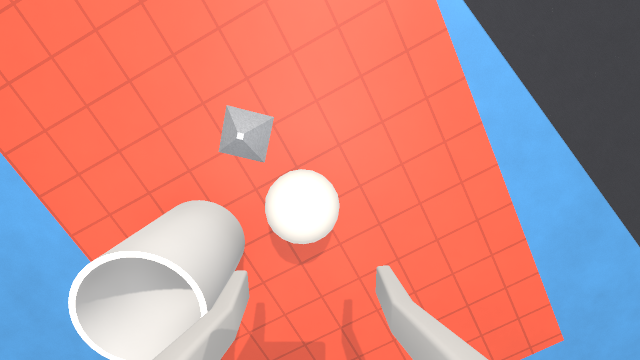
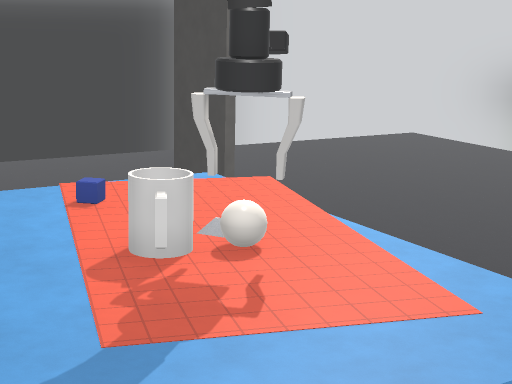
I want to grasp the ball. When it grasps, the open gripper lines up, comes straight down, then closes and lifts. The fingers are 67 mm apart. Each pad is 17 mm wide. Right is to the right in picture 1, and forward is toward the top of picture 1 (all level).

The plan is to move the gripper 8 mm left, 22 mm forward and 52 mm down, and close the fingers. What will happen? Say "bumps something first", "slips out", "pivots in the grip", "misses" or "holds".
holds

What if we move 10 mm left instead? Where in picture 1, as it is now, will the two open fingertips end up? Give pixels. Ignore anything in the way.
(228, 285) and (356, 280)

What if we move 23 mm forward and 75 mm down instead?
(268, 200) and (353, 197)
